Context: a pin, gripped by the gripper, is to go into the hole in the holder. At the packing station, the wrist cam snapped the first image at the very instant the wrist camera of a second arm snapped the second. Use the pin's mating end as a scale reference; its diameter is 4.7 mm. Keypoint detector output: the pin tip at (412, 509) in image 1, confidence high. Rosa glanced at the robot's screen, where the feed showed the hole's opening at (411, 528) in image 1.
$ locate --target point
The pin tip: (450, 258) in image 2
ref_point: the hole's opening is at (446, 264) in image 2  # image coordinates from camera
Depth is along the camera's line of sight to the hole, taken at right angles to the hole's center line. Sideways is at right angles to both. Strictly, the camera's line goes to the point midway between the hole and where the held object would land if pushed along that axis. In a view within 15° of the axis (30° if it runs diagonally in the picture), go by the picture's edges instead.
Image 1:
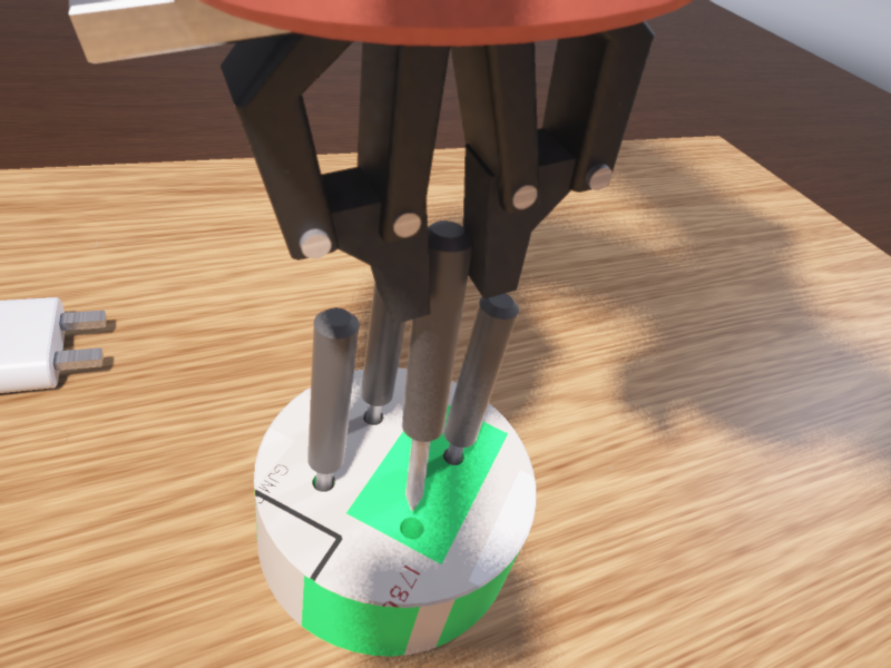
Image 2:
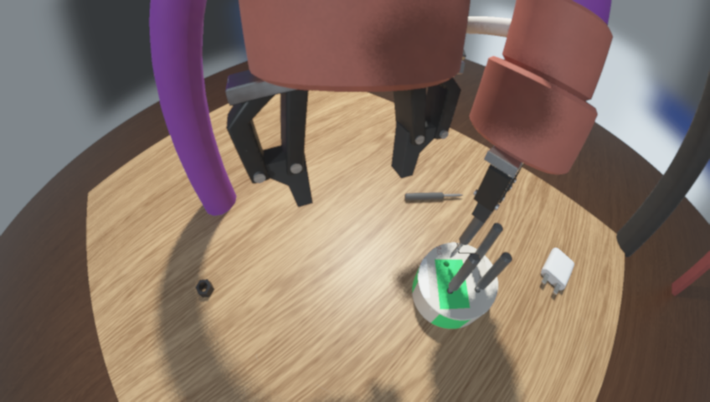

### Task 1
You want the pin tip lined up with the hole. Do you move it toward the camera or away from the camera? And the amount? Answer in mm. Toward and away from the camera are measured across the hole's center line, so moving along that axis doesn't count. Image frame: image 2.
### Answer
Toward, 1.5 mm
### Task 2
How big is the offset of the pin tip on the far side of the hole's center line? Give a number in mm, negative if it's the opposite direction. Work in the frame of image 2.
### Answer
1.5
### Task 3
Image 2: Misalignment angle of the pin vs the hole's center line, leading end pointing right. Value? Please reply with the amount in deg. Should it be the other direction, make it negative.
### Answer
-5
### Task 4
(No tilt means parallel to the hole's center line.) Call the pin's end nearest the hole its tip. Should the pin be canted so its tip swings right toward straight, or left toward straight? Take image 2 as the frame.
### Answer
Right
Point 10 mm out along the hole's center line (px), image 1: (416, 509)
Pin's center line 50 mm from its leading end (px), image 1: (428, 378)
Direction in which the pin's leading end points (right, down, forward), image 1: [-0.11, 0.78, 0.62]
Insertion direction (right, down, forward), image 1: [-0.17, 0.73, 0.66]
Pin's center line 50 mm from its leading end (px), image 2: (471, 230)
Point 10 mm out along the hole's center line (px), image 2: (449, 259)
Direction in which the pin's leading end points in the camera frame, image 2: [-0.08, 0.64, 0.77]
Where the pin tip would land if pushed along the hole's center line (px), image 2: (447, 263)
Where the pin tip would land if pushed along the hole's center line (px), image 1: (407, 529)
